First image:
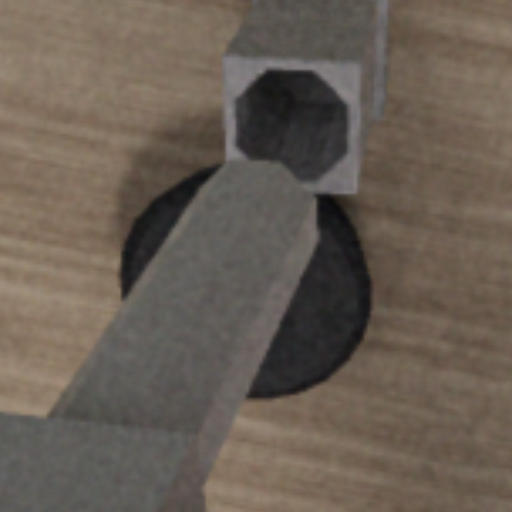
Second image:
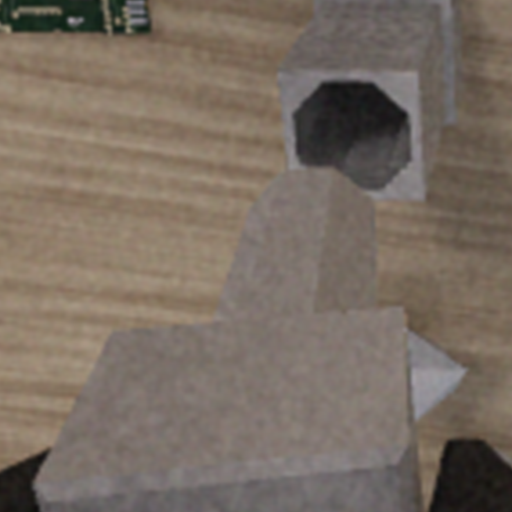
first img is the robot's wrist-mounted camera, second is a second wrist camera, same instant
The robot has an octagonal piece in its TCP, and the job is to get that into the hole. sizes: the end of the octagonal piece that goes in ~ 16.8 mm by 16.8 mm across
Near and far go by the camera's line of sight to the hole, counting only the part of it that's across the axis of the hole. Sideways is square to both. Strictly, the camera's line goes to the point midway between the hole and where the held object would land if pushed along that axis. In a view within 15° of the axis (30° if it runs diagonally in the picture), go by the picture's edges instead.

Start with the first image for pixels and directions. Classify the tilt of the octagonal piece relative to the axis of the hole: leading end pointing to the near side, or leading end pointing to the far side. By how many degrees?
8° to the near side

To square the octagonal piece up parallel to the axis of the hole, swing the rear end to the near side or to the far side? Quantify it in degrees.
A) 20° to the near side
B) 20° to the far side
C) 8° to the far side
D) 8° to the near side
D

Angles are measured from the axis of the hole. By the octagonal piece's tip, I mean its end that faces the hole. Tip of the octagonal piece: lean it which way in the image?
Left

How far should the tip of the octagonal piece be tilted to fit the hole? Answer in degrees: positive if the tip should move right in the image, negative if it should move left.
-5°

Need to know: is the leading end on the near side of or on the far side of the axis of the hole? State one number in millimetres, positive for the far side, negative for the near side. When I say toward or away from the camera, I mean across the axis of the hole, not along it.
0.2

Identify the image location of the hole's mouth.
(291, 127)

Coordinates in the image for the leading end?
(261, 211)

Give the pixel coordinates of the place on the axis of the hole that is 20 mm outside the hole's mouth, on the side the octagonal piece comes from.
(275, 170)

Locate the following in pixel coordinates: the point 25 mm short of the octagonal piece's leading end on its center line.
(209, 303)

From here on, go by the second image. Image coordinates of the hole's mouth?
(352, 138)

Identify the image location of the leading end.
(315, 223)

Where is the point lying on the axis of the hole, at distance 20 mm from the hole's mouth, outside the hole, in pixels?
(333, 182)

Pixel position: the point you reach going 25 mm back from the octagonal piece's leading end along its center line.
(305, 286)

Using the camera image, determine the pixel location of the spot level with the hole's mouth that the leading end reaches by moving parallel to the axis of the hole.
(352, 136)

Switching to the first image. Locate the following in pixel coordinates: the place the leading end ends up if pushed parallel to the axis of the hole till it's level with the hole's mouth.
(291, 129)

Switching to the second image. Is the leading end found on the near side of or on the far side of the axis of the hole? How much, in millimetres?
0.2 mm to the near side
